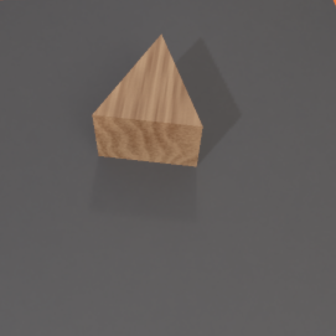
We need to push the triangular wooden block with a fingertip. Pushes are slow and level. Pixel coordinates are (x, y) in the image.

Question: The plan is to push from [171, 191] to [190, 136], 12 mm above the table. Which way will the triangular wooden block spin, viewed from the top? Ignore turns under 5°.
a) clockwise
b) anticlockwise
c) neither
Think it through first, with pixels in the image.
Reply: In the image, it goes mostly up.
The center of mass is at [152, 111]. Projected to the push's height, it's at [152, 117].
The push's line passes right of the center of mass.
Pushing up, right of the center of mass, turns it counterclockwise.
Answer: b
